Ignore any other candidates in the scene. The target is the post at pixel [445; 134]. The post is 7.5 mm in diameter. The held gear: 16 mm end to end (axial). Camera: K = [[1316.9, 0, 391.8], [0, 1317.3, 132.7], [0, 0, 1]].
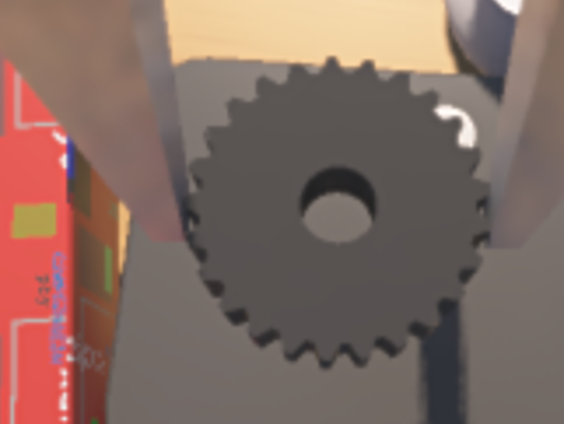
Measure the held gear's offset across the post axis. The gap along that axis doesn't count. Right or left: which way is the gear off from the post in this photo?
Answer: It's off to the left.

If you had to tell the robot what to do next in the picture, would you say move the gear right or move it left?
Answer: I'd say move it right.

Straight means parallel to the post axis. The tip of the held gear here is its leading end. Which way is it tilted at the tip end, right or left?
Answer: left

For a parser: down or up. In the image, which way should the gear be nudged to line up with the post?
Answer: up

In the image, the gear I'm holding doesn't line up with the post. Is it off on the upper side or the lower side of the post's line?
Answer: lower
